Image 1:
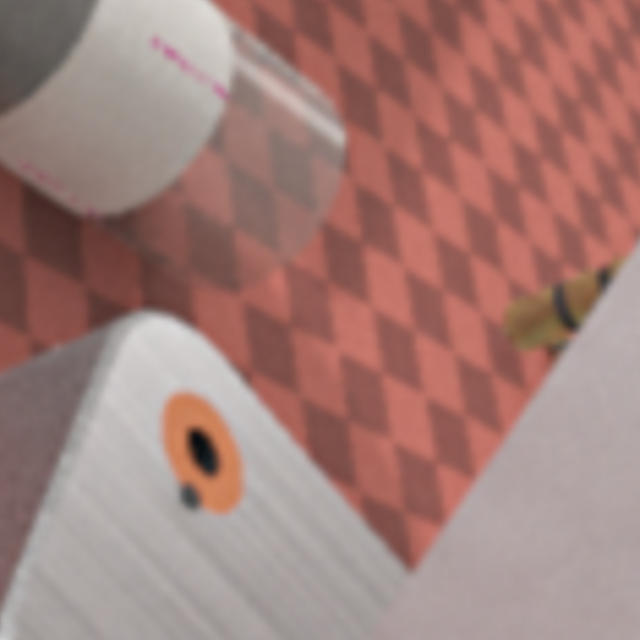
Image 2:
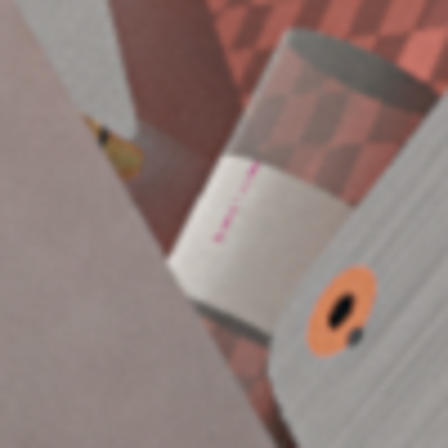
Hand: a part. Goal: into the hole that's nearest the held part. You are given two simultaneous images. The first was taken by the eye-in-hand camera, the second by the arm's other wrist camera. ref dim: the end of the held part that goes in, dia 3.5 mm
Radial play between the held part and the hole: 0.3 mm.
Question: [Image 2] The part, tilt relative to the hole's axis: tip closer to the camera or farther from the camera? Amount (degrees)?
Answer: Can't tell exactly from this view: probably between 12 degrees closer and 20 degrees farther. A closer look or another angle would help.

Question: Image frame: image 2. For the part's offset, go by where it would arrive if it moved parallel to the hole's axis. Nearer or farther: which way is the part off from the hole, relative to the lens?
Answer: Farther

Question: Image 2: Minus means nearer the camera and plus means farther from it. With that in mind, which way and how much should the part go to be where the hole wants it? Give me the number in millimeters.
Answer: -1 mm
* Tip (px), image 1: (512, 330)
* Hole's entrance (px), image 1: (202, 452)
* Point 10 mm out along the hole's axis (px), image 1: (315, 406)
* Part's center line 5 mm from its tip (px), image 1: (576, 305)
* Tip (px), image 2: (134, 167)
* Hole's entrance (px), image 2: (341, 311)
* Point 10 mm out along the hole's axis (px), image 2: (260, 264)
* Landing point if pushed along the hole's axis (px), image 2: (346, 292)
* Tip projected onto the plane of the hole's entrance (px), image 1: (218, 451)

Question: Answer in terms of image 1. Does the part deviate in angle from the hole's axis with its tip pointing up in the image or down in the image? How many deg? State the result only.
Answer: 1 degree up
